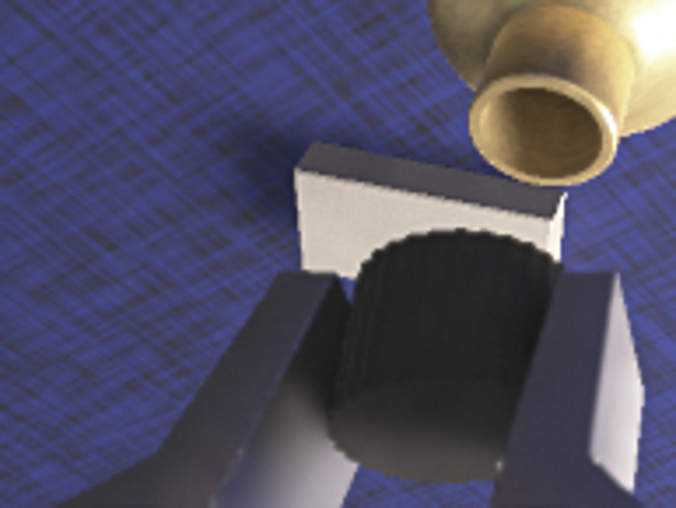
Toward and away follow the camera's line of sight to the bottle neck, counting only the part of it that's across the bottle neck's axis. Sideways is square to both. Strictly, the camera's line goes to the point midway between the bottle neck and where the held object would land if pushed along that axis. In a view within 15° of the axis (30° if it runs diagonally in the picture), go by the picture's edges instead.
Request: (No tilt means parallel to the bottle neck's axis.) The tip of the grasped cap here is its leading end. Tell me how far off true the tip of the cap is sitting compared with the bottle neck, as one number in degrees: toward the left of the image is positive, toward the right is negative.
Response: 9°

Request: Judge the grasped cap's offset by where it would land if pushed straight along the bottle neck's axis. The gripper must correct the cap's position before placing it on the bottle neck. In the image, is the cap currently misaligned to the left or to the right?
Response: To the left

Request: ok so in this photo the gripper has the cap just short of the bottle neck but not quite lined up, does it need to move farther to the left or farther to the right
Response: farther to the right

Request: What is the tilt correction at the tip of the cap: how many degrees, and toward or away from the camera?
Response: 6° away from the camera

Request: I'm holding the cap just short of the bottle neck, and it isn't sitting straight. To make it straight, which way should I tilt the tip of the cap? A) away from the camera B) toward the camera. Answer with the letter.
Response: A

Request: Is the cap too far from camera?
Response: Yes

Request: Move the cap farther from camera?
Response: No
